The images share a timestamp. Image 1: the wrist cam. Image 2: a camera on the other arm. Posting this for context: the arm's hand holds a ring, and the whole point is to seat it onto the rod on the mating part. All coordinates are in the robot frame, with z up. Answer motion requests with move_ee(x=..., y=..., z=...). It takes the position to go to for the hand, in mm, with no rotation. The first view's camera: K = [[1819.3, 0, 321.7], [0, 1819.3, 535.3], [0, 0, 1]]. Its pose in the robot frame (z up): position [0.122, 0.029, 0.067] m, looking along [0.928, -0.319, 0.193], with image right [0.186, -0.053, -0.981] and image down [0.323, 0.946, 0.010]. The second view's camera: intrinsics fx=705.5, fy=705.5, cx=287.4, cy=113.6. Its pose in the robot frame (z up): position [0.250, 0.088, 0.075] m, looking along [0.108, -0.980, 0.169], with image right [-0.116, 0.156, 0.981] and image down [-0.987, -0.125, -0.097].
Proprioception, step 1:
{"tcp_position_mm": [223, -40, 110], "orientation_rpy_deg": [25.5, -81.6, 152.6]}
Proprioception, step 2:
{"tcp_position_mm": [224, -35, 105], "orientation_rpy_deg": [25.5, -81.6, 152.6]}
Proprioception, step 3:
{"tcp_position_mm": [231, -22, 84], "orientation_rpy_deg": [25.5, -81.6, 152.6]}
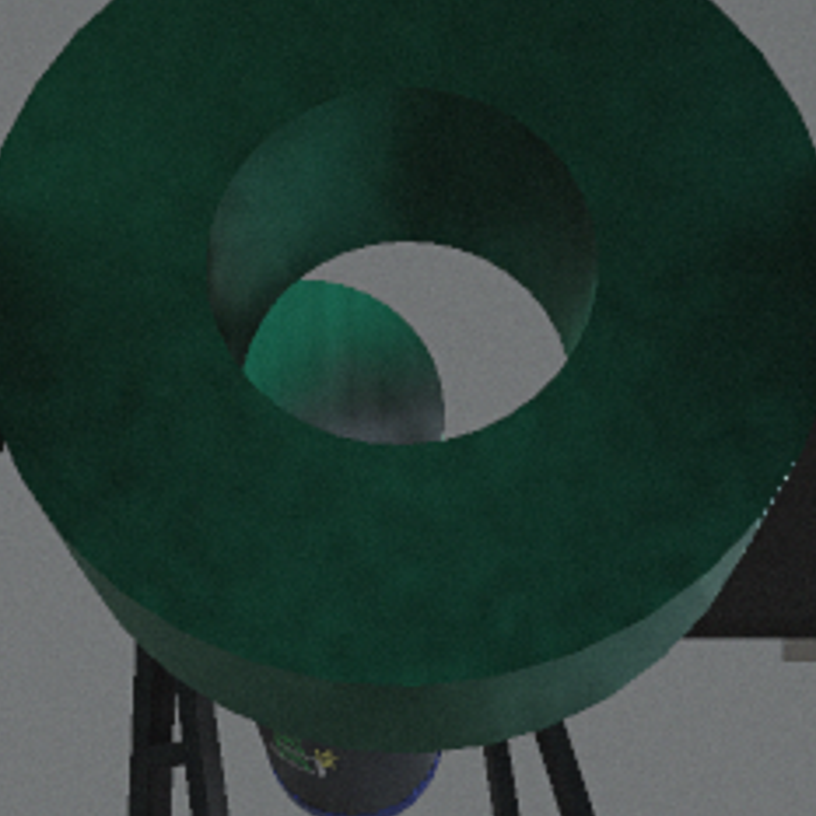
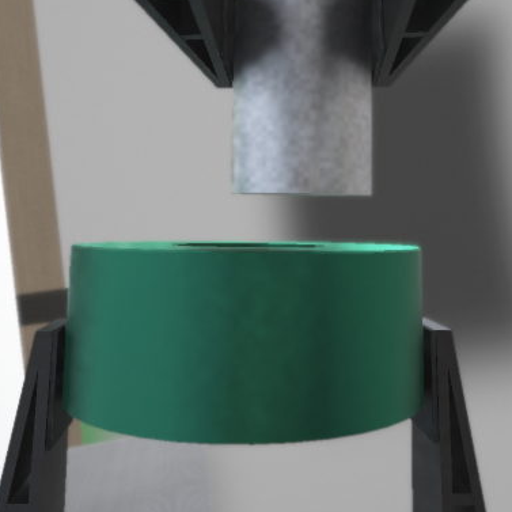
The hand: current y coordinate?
-22 mm
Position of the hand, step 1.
[223, -40, 110]
